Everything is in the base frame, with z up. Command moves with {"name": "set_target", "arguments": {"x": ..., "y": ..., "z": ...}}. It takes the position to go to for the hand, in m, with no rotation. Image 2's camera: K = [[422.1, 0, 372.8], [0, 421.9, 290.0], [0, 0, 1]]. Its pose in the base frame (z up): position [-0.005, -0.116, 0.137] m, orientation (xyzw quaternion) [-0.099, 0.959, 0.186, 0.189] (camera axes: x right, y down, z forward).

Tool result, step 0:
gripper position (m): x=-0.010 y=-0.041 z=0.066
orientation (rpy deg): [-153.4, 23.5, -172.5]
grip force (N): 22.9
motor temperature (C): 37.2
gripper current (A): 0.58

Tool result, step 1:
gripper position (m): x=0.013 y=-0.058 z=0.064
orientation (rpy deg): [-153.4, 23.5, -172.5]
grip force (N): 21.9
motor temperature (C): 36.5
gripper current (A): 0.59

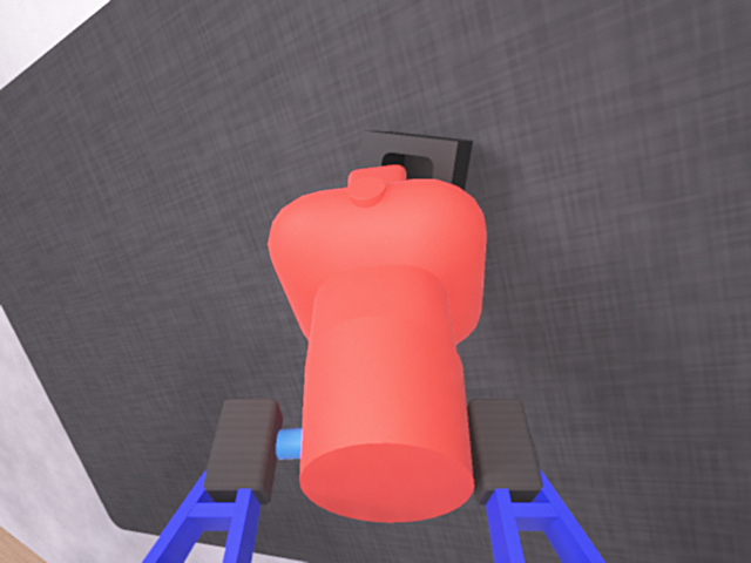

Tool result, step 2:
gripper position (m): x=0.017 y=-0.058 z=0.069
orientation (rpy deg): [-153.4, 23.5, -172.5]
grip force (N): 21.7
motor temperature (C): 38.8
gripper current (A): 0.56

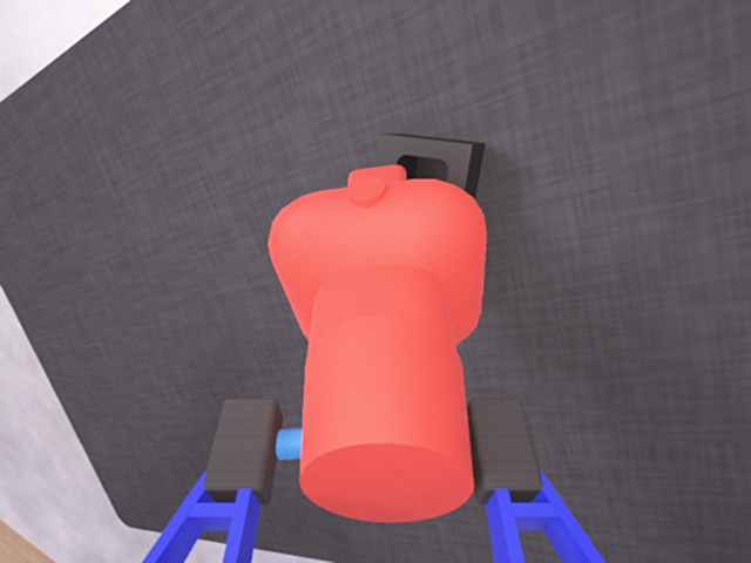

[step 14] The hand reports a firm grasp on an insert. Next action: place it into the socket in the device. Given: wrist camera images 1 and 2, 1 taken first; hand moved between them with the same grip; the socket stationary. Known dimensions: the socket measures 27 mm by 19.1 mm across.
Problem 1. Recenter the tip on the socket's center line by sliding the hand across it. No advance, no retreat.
{"name": "set_target", "arguments": {"x": 0.010, "y": -0.059, "z": 0.069}}
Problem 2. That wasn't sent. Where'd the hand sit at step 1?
x=0.013 y=-0.058 z=0.064
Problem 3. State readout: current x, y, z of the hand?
x=0.017 y=-0.058 z=0.069
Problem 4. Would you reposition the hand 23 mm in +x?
{"name": "set_target", "arguments": {"x": 0.040, "y": -0.058, "z": 0.069}}
